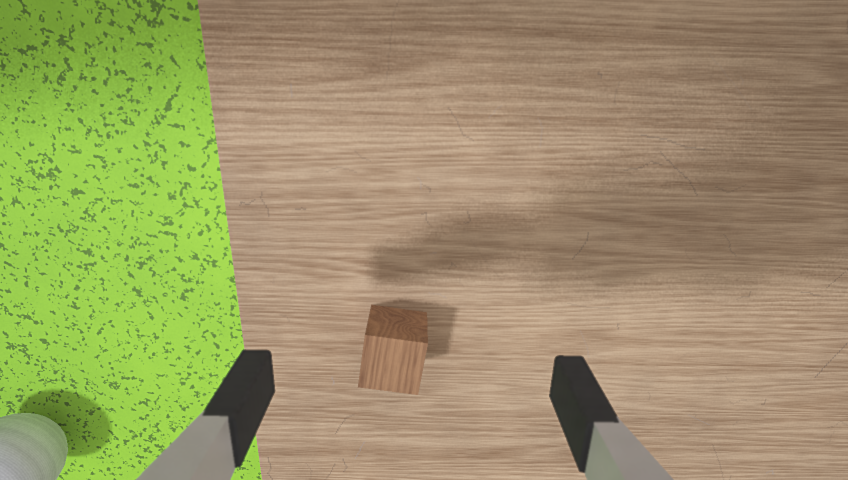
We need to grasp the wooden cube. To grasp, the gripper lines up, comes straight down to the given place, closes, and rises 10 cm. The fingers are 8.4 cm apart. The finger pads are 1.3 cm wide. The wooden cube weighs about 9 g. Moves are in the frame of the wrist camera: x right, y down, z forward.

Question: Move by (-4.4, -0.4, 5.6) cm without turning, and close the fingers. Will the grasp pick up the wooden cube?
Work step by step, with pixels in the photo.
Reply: Open fingertips: (214, 323) and (412, 327)
Their height above the table: 0.7 cm
Way in: a finger hits the wooden cube at (415, 366).
Answer: No.
